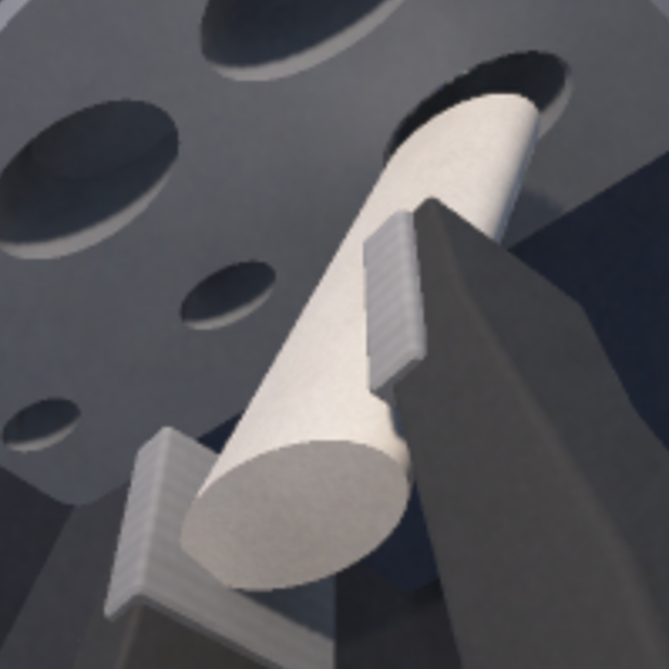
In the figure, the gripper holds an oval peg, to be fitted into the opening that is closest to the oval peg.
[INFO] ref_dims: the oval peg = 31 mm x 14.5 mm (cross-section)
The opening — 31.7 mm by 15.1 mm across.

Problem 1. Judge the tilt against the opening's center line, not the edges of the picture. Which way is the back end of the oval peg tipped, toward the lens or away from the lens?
Toward the lens
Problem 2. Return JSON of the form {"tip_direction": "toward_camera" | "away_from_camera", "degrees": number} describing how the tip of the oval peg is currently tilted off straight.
{"tip_direction": "away_from_camera", "degrees": 7.0}
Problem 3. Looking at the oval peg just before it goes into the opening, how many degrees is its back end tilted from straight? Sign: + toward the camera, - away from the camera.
+7.0°
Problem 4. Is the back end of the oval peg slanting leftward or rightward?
It slants leftward.
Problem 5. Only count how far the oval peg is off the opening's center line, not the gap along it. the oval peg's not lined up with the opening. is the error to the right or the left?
to the left
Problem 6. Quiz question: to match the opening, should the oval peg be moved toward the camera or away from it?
Toward it
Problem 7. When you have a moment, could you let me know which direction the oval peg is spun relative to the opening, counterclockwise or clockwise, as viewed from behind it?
Counterclockwise
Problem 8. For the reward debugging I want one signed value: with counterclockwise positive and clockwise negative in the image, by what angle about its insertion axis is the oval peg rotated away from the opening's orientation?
4.6°
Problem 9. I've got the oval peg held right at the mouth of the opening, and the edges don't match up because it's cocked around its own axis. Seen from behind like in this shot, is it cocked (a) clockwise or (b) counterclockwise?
b
